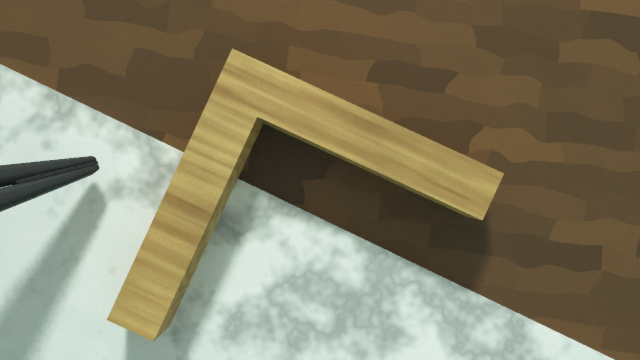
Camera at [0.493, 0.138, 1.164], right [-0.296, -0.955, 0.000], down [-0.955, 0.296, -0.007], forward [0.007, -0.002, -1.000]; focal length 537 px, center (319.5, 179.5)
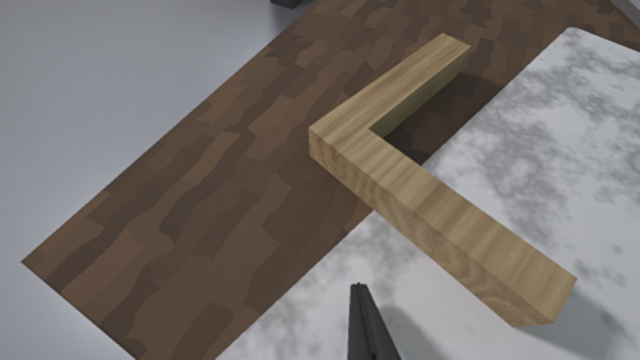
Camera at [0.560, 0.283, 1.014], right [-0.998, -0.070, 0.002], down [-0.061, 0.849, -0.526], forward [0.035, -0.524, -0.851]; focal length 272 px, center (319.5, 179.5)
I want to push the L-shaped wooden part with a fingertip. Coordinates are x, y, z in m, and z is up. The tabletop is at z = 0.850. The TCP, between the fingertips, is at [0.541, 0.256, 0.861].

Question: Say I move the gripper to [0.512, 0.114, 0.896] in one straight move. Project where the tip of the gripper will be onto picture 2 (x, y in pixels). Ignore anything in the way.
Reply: [406, 65]

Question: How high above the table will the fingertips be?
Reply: 0.046 m

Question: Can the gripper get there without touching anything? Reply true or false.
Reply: false

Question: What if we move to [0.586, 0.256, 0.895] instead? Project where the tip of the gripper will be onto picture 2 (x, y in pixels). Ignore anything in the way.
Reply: [261, 268]
